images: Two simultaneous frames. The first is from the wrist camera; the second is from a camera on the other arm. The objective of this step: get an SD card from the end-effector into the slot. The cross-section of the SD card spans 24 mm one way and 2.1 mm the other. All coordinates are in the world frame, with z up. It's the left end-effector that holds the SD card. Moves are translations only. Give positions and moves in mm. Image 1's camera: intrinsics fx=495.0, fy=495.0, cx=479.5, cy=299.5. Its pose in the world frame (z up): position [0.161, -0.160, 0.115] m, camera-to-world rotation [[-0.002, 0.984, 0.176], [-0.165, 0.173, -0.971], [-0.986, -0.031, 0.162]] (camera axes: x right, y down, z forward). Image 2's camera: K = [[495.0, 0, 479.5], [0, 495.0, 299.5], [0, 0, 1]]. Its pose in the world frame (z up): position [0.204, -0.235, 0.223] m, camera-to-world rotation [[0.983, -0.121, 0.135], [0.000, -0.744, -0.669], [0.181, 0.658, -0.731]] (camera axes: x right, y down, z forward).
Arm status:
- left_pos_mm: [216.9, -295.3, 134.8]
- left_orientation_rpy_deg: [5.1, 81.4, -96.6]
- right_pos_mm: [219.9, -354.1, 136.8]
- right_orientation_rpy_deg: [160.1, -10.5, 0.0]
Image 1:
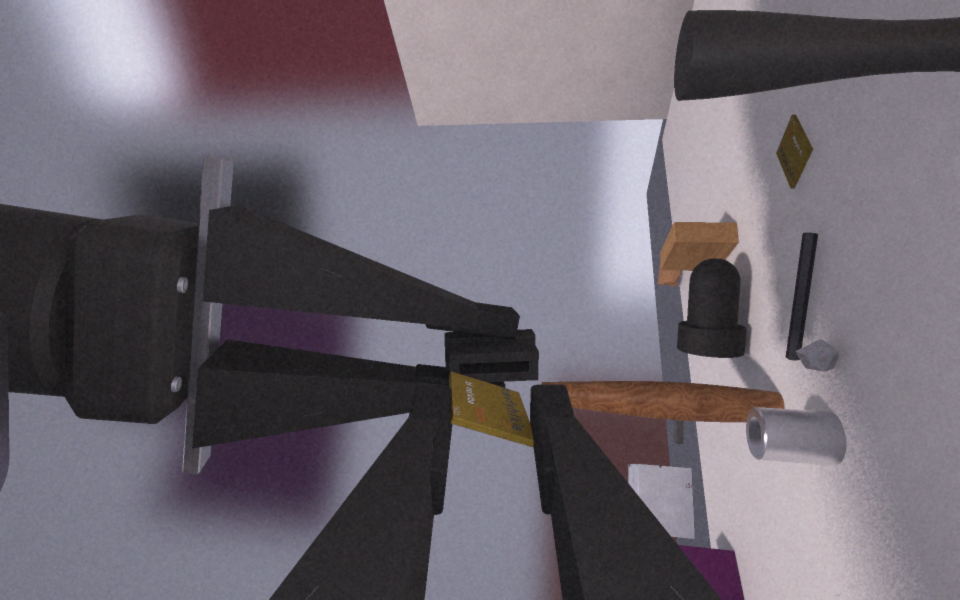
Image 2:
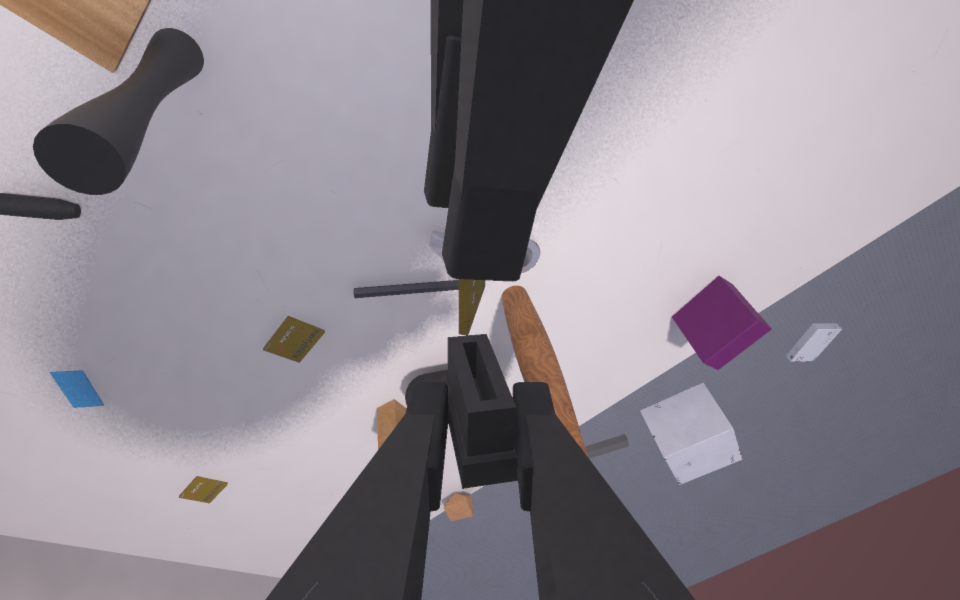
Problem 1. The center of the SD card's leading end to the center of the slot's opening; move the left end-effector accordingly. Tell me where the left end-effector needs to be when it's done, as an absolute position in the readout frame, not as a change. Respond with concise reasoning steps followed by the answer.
Now at [216.9, -295.3, 134.8]
Move by [1.2, -22.0, -0.3]
x: 216.9 + 1.2 = 218.1
y: -295.3 - 22.0 = -317.3
z: 134.8 - 0.3 = 134.5
Answer: [218.1, -317.3, 134.5]

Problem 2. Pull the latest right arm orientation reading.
[160.1, -10.5, 0.0]
